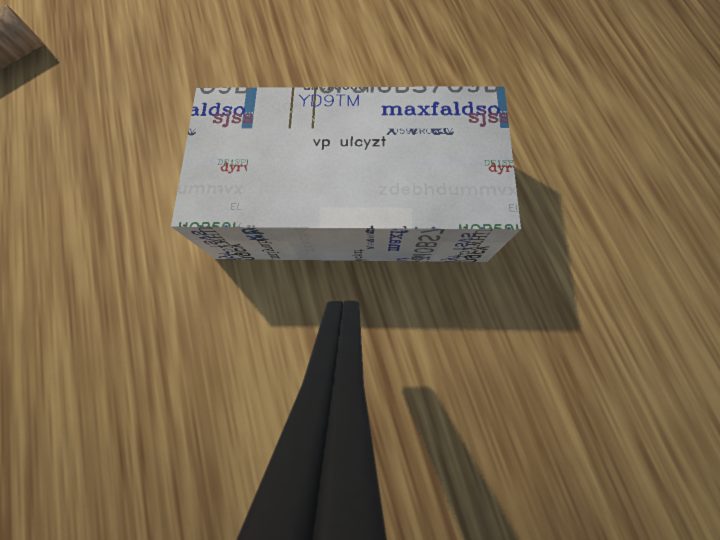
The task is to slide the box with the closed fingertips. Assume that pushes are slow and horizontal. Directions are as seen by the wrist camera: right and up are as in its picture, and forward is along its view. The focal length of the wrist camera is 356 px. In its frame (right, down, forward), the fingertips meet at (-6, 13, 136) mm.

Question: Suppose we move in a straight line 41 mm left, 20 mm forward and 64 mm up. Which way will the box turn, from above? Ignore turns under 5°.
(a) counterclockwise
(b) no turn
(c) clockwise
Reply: c
